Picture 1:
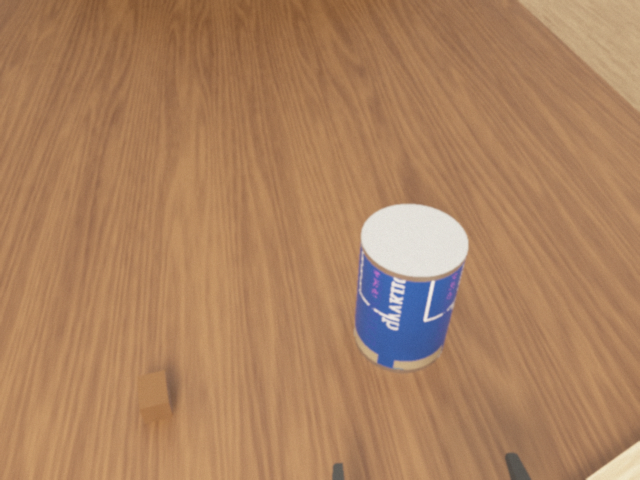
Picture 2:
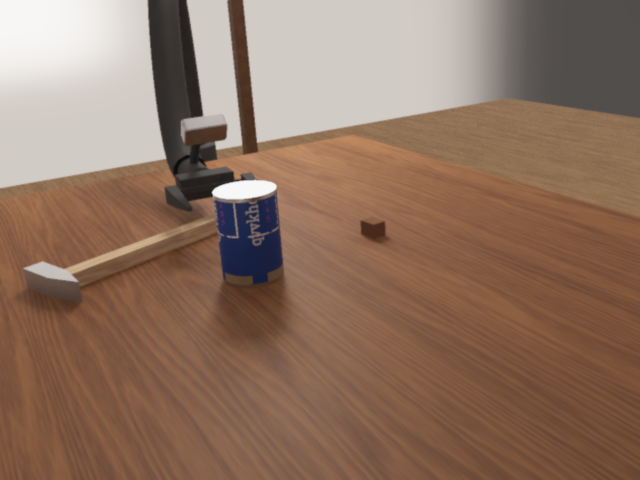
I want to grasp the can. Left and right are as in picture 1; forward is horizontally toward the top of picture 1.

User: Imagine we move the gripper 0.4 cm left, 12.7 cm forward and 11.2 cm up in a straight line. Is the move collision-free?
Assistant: Yes
